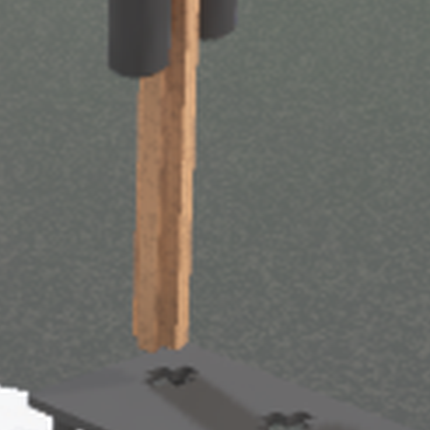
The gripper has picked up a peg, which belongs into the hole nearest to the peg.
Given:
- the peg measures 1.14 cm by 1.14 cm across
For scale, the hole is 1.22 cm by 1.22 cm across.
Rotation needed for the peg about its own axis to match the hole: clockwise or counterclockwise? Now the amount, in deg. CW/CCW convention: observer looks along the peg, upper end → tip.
Unclear from this view: probably between 24° clockwise and 7° counterclockwise. A closer look or another angle would help.

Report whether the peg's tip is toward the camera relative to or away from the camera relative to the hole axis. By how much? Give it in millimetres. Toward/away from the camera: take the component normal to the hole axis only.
away, 3 mm

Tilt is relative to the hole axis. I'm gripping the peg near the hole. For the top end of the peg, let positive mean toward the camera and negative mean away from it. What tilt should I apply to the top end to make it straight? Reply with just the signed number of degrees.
-12

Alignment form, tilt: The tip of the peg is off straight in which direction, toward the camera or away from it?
The tip is off straight by 12° away from the camera.

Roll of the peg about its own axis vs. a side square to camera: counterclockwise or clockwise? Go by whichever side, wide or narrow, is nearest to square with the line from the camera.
clockwise

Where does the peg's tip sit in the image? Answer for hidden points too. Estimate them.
(159, 341)

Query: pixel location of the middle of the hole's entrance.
(170, 376)

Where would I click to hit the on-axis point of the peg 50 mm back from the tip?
(165, 136)

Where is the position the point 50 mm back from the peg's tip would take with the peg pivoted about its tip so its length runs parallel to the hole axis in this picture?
(143, 120)

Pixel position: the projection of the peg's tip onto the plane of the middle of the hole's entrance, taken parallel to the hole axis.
(162, 372)
